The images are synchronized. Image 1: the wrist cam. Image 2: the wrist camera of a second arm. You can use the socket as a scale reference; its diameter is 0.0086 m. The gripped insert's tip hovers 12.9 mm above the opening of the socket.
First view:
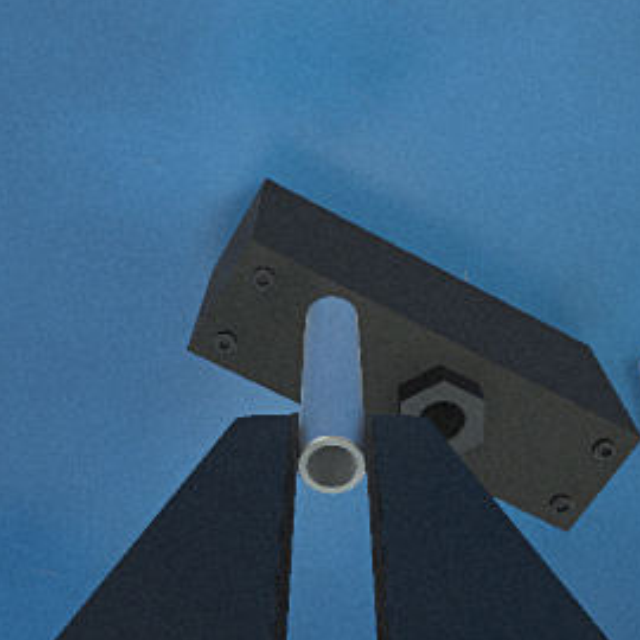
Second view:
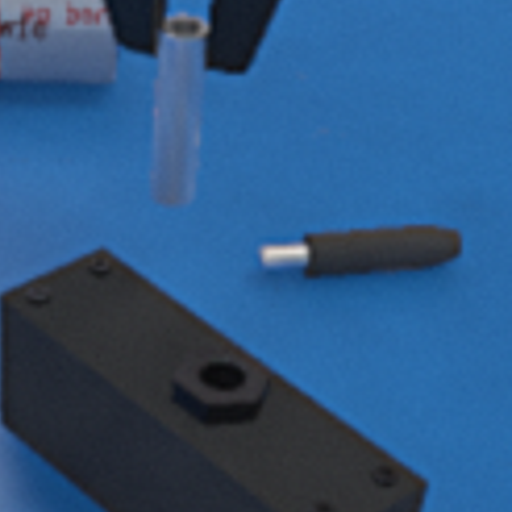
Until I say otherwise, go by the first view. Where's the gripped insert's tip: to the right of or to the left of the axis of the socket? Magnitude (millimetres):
left, 17 mm
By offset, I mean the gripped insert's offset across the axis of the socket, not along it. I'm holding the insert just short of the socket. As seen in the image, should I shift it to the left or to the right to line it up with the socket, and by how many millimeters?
To the right, 17 mm
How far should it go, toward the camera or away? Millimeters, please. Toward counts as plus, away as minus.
-32 mm
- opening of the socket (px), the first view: [442, 422]
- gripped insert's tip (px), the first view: [331, 319]
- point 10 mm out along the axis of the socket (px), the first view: [450, 462]
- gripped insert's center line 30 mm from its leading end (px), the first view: [331, 462]
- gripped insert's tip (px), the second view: [171, 194]
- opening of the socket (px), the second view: [222, 374]
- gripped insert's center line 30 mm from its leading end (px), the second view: [184, 30]
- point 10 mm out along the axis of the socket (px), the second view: [228, 326]
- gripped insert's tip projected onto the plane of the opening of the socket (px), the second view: [166, 256]
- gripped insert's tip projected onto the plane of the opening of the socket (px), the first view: [331, 278]
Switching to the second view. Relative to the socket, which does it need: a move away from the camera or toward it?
toward
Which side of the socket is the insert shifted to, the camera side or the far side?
The far side, 34 mm.
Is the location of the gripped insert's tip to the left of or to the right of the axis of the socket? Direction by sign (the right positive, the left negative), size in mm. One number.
-12
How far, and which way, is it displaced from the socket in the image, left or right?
12 mm left
